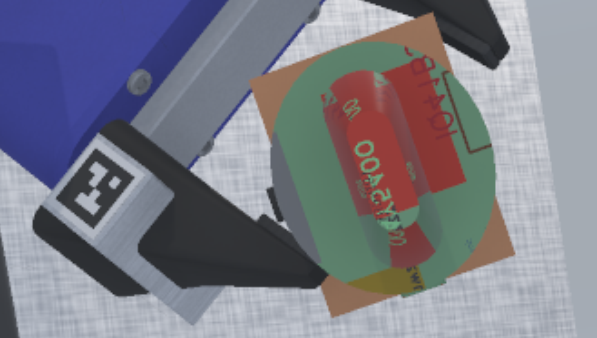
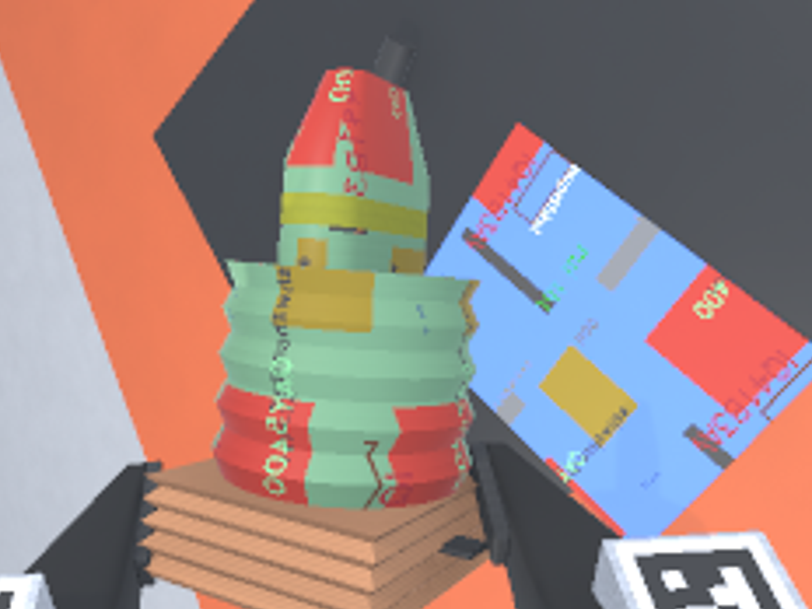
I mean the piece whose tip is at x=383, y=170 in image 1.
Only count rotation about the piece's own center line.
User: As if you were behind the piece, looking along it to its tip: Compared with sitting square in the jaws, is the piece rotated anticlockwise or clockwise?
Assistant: anticlockwise
